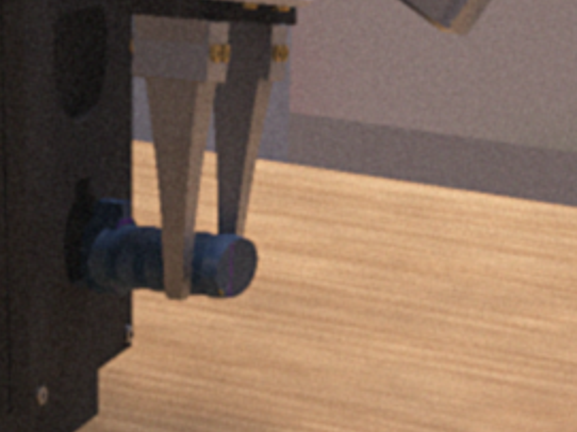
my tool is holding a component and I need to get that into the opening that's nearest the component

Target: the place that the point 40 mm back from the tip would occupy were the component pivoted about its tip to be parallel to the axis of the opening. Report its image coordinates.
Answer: x=221, y=266
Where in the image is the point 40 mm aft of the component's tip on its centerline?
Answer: x=220, y=265
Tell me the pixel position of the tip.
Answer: x=96, y=252
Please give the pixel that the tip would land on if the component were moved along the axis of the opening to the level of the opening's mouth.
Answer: x=88, y=251
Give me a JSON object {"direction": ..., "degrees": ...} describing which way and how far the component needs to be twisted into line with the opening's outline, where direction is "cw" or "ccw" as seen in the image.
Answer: {"direction": "ccw", "degrees": 6}
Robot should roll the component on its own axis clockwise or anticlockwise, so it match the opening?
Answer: anticlockwise
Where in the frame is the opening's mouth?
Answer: x=83, y=239
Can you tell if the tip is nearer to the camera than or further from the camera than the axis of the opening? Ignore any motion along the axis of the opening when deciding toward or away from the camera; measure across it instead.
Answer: further
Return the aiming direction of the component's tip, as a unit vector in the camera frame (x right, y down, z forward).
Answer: [-0.98, -0.12, 0.13]
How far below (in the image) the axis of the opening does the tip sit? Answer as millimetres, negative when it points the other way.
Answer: 3.4
